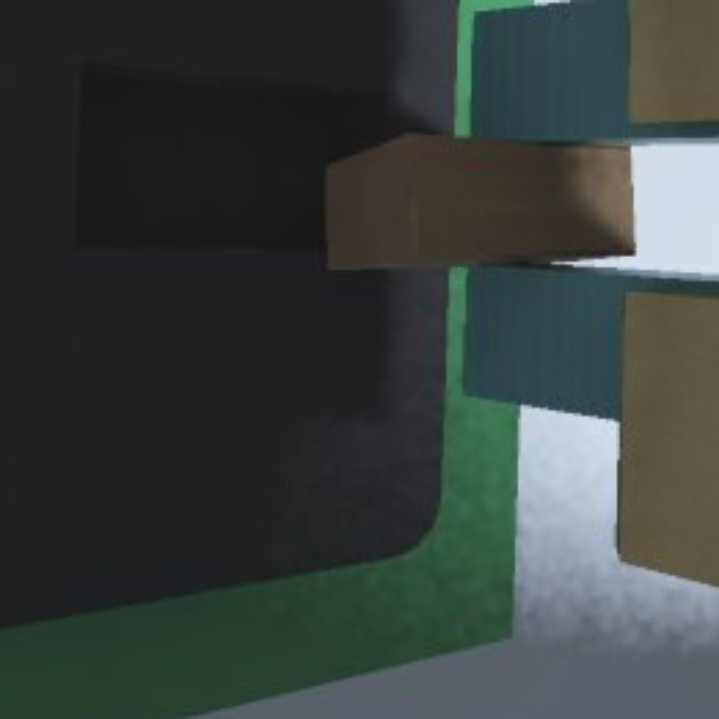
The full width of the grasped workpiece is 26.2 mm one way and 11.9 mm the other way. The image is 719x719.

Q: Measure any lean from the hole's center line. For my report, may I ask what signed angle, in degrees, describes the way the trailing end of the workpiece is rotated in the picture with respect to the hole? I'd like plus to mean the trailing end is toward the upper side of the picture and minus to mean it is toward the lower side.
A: +7°

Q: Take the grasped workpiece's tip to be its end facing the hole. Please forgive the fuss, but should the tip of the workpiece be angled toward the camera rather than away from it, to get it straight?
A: Yes

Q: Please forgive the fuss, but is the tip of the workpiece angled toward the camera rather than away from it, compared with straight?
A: No

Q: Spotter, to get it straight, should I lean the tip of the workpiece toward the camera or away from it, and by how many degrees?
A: Toward the camera, 3°

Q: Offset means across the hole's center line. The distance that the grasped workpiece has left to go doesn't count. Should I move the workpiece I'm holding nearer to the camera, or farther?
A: I should move it nearer.

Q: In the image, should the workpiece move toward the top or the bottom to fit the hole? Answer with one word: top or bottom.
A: top

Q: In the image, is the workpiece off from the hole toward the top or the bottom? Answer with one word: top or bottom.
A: bottom
